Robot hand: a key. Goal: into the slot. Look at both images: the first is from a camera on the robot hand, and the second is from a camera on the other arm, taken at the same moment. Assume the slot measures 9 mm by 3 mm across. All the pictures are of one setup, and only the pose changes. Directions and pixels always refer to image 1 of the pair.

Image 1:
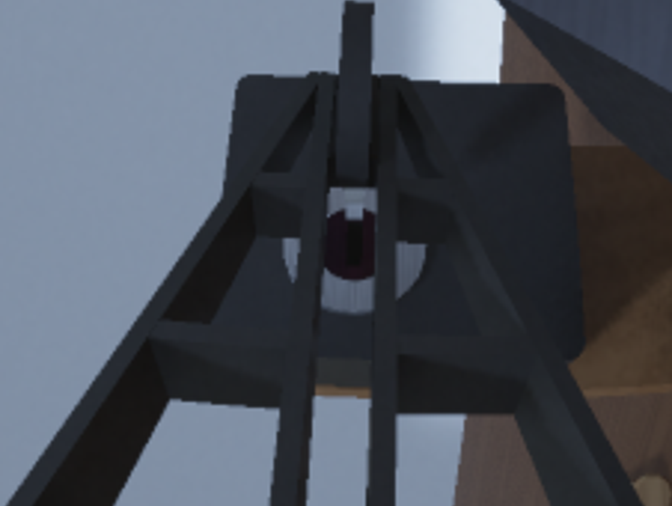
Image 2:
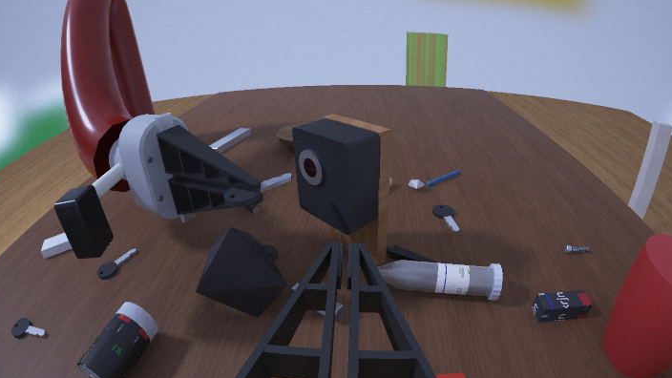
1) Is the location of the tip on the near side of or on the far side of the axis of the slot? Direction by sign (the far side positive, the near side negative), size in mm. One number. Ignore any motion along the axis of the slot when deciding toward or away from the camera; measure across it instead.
0.0
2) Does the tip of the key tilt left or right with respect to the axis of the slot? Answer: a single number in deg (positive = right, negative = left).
0
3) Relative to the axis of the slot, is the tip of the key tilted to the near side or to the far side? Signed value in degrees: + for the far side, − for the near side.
0
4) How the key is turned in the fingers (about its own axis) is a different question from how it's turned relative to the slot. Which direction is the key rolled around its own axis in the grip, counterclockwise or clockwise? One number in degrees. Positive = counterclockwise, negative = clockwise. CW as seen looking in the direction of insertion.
0
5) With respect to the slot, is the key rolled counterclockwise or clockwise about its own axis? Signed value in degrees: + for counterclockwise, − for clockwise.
0
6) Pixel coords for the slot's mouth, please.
[354, 243]
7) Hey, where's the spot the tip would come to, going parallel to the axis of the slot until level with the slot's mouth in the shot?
[354, 243]

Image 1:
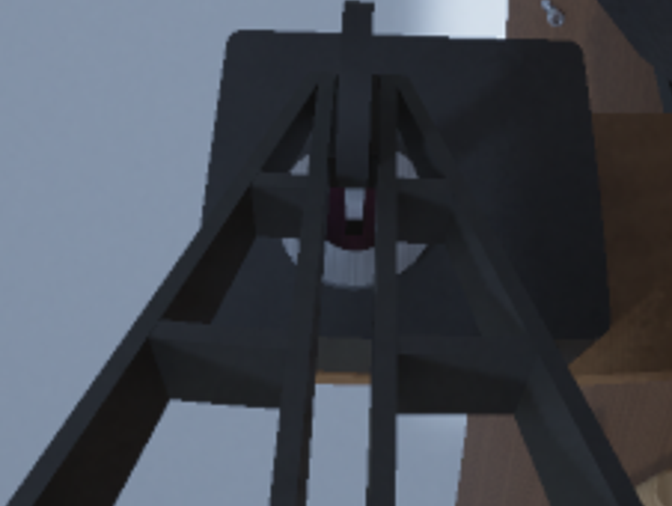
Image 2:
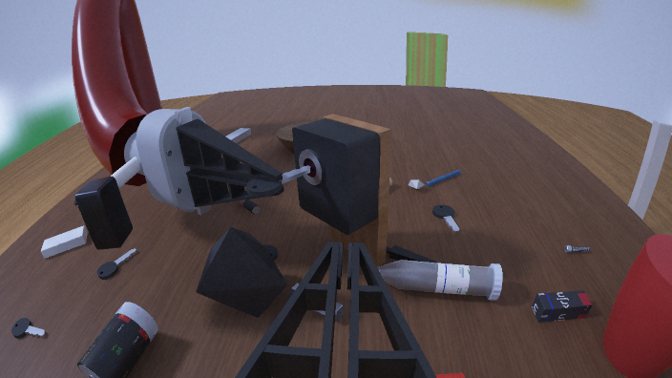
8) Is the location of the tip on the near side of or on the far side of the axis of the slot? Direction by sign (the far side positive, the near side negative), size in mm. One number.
-0.1
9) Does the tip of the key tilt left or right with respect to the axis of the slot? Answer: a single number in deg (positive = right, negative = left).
0
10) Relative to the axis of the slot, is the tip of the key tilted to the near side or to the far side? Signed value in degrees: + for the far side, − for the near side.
0
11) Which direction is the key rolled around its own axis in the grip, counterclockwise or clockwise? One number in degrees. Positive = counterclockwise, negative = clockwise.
0
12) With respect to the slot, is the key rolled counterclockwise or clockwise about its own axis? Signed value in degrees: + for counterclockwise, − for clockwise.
0
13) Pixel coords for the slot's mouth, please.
[355, 210]
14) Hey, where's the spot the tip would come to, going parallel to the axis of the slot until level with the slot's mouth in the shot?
[355, 210]

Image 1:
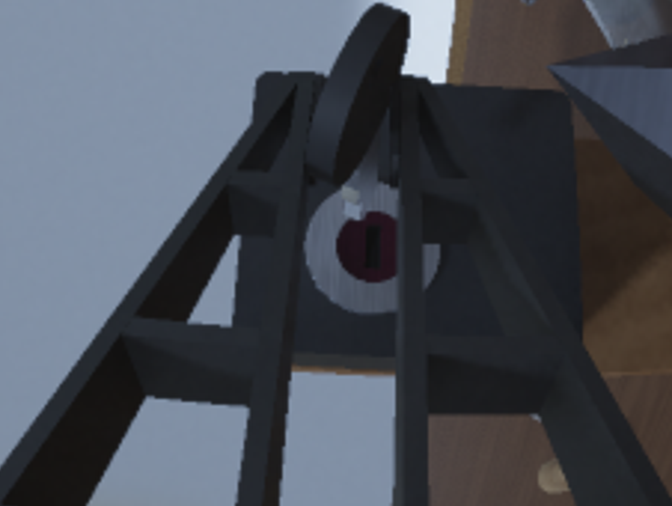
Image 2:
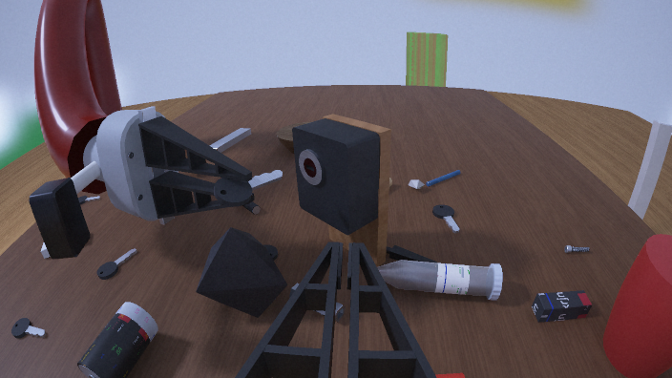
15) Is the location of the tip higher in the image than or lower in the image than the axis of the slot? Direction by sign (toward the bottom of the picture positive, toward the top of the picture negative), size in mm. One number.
-0.5
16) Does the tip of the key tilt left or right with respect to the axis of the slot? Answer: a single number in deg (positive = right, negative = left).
+4
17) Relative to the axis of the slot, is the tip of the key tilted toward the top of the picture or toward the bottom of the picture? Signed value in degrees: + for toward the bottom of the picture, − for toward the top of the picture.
+6
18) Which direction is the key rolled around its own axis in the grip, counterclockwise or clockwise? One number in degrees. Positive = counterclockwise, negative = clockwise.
-23
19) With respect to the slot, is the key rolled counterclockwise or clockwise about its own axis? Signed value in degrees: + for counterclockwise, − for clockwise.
-23
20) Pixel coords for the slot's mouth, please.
[373, 246]
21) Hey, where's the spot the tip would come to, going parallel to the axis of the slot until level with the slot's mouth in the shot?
[348, 243]

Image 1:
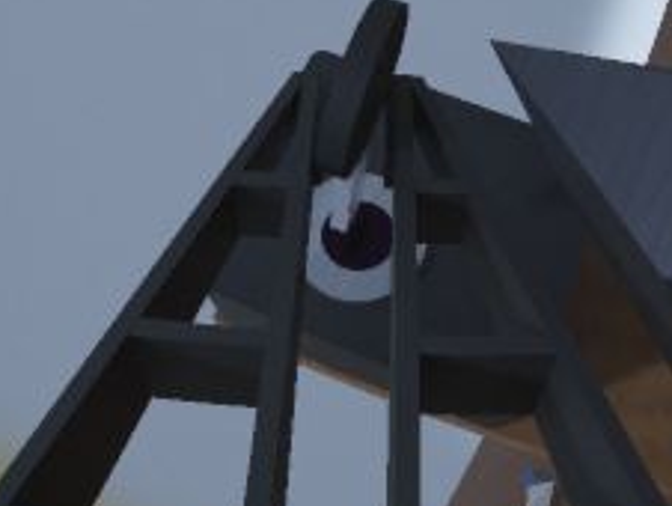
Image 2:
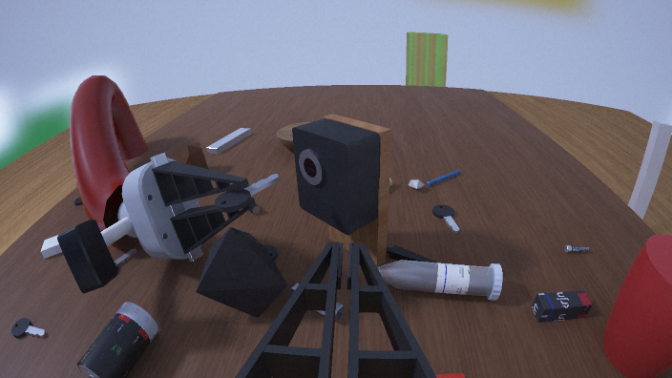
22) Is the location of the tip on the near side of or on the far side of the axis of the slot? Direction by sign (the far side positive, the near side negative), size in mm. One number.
-5.9
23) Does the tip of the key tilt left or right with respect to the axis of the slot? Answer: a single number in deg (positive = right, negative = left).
-5
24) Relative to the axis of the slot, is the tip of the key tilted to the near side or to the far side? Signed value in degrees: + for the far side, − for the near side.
-7
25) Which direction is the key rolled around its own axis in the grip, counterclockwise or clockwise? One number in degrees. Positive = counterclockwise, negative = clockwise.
-19
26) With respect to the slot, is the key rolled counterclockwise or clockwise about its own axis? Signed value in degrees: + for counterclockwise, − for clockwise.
+2
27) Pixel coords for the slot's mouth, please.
[358, 235]
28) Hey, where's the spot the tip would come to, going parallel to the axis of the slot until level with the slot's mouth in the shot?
[345, 264]

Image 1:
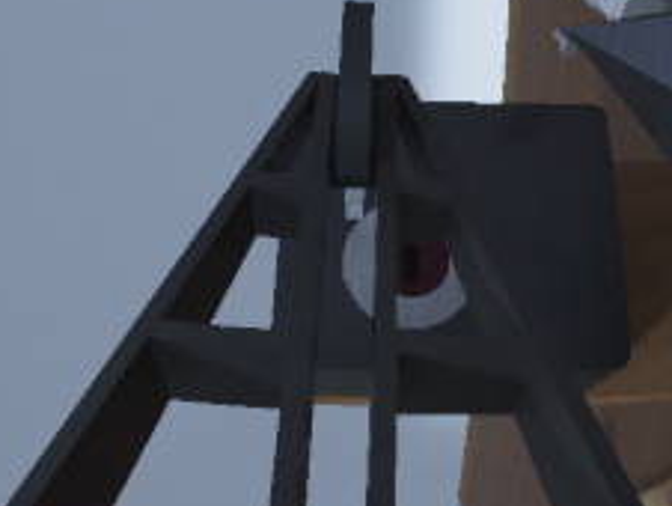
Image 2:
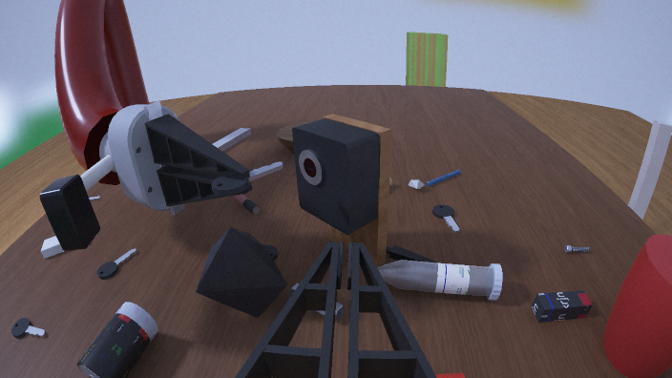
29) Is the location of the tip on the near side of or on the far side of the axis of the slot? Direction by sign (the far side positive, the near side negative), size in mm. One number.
0.0
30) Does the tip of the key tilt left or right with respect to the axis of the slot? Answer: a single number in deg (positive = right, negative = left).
0
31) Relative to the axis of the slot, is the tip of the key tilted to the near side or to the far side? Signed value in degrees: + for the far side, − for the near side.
0
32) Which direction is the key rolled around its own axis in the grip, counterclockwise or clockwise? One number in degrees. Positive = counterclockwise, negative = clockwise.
0
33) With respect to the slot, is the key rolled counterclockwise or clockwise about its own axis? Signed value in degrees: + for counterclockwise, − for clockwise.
0
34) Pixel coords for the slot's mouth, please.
[411, 261]
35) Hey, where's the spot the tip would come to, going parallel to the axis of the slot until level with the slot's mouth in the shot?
[354, 255]
